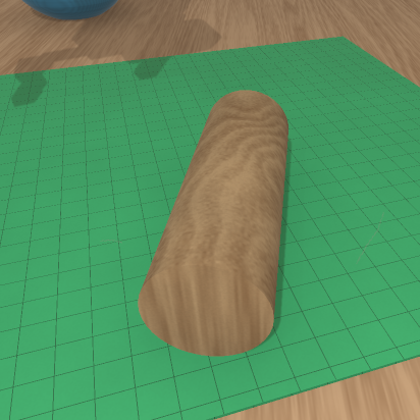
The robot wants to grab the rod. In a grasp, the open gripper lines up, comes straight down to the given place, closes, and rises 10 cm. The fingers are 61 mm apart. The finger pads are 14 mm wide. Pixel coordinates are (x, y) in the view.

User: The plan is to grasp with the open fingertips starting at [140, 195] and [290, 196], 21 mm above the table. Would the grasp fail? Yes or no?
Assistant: No
